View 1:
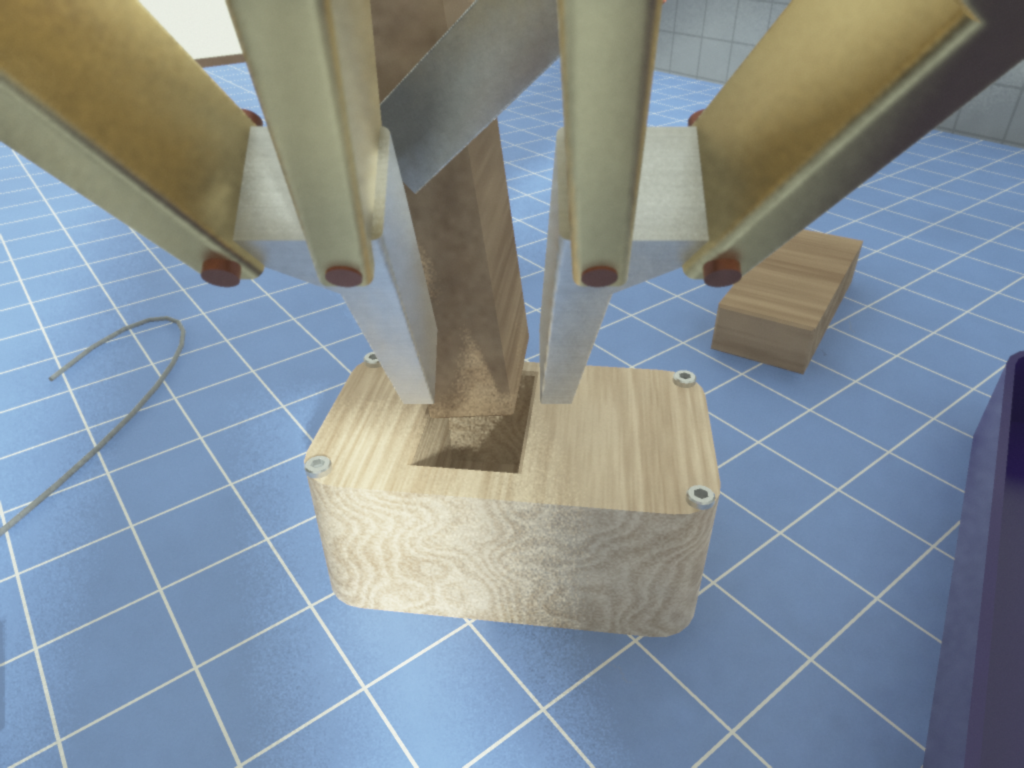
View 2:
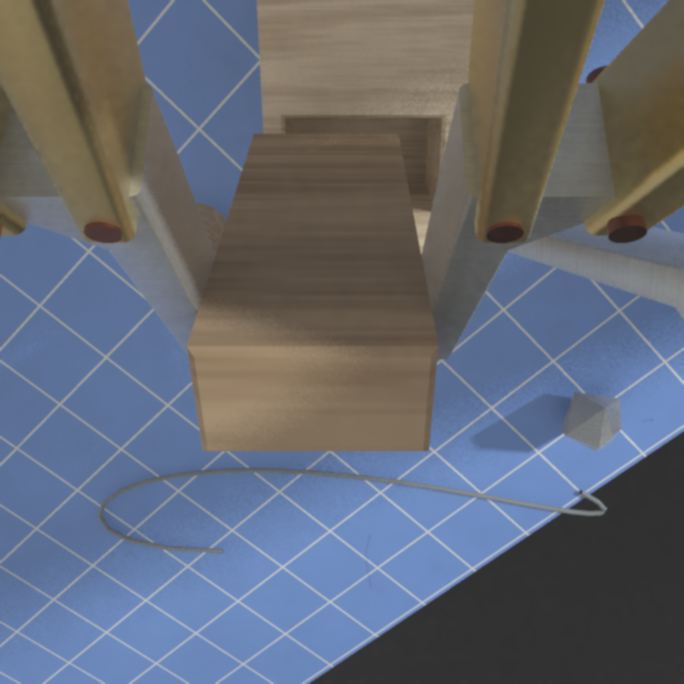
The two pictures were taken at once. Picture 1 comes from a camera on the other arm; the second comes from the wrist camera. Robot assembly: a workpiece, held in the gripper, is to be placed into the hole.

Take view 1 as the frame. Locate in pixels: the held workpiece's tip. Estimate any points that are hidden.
(484, 377)
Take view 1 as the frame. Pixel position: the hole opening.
(478, 414)
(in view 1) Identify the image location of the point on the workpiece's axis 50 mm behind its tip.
(451, 208)
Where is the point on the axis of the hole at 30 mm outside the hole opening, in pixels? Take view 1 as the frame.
(474, 318)
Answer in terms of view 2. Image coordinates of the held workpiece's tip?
(326, 171)
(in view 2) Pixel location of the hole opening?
(362, 167)
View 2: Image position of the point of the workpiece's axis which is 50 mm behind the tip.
(322, 254)
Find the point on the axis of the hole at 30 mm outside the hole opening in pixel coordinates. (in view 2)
(365, 196)
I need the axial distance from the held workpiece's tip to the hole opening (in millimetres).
5.2 mm
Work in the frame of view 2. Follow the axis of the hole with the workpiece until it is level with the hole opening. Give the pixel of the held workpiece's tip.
(327, 166)
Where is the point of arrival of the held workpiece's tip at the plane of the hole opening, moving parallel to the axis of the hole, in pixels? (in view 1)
(484, 392)
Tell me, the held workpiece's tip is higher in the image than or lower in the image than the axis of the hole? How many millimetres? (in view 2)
higher, 0.2 mm
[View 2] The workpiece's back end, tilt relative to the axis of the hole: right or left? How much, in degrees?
0°
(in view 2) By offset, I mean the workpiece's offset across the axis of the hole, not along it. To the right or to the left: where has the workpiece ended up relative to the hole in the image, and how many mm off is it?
To the left, 10.3 mm
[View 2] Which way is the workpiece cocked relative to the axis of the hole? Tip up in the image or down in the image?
up
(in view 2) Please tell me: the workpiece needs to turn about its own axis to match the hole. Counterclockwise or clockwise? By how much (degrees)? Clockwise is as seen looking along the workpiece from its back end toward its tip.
0°
